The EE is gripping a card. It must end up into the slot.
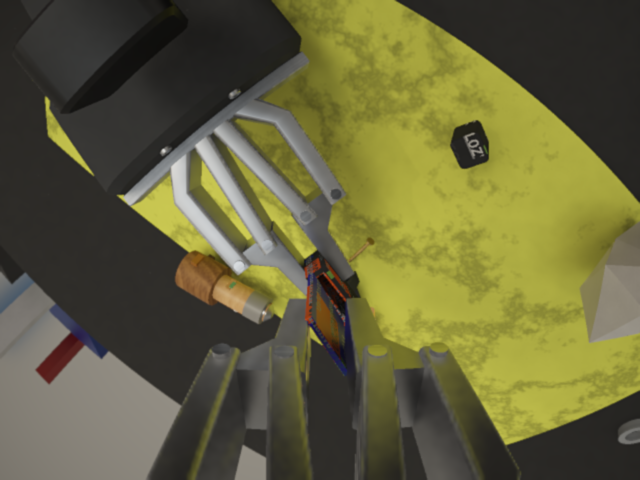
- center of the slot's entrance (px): (338, 300)
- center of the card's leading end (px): (326, 299)
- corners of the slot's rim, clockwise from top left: (315, 279), (323, 273), (359, 319), (351, 324)
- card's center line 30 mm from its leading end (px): (328, 344)
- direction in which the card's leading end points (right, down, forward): [0.00, -0.31, 0.95]
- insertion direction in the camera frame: [-0.07, -0.23, 0.97]
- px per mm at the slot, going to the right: 2.4
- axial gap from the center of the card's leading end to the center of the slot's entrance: 12.1 mm
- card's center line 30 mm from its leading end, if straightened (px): (335, 338)
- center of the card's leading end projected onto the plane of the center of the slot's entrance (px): (324, 287)
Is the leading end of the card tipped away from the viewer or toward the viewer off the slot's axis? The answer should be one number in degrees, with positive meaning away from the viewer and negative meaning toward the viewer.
-3.3
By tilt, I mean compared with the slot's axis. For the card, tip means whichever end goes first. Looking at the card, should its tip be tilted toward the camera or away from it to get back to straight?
away
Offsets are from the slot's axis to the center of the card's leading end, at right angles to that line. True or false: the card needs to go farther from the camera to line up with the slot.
True
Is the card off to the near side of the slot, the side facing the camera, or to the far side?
near
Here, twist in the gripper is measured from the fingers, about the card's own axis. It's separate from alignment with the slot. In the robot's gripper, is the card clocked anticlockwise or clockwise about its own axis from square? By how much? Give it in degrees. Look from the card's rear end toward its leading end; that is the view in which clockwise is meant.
anticlockwise, 29.3°
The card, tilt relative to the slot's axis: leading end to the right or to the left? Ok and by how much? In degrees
right, 4.8°
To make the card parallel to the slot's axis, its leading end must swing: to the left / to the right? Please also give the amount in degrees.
left, 4.8°
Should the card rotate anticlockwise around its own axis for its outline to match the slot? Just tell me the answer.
yes
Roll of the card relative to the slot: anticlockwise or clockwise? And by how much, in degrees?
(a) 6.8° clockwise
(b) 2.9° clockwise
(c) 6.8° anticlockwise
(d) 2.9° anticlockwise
a
